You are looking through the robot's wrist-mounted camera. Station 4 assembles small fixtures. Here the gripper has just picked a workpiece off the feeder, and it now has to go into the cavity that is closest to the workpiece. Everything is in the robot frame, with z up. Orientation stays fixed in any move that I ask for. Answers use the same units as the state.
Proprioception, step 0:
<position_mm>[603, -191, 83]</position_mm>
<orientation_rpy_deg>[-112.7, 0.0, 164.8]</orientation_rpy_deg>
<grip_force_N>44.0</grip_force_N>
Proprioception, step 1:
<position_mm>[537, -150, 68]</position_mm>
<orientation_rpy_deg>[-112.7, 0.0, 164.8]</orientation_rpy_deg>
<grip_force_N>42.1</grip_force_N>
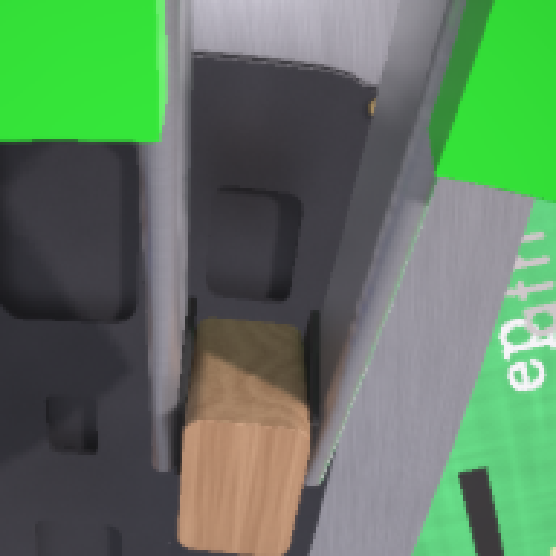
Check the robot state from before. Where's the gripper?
[537, -150, 68]
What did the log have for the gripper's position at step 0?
[603, -191, 83]
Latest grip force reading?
42.1 N
